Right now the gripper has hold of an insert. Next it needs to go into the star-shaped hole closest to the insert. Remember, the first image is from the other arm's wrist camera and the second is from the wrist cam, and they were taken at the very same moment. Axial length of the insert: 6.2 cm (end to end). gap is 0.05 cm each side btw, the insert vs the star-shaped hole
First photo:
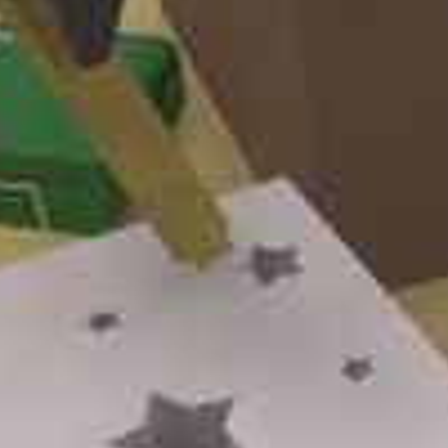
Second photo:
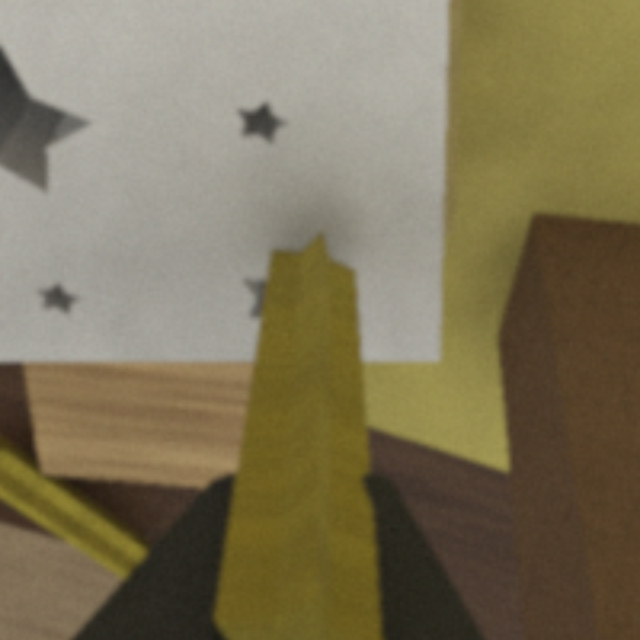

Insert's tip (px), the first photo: [209, 249]
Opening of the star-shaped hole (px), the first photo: [270, 263]
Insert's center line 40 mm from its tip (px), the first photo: [79, 62]
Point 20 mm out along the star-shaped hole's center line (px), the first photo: [256, 164]
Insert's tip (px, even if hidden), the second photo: [310, 270]
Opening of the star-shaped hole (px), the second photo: [283, 298]
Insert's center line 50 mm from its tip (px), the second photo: [297, 536]
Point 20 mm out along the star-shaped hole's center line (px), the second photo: [265, 419]
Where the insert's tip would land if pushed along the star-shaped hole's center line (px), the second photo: [312, 253]
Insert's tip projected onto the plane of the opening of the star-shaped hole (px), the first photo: [212, 265]

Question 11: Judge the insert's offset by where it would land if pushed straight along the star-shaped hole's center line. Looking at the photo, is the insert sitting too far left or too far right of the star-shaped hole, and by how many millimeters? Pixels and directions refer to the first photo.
Too far left, 10.1 mm

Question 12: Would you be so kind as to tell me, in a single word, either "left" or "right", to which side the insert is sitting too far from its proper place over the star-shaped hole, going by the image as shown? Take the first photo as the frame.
left

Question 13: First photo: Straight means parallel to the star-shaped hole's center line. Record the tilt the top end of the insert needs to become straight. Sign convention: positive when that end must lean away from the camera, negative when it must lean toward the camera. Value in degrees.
2°

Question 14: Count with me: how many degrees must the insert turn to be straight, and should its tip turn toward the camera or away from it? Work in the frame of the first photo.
2 degrees, toward the camera.

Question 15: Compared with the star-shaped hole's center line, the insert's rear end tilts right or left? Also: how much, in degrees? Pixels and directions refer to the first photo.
Left, 21 deg

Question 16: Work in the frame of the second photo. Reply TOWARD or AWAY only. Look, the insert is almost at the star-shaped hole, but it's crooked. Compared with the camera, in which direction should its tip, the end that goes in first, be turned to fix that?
TOWARD
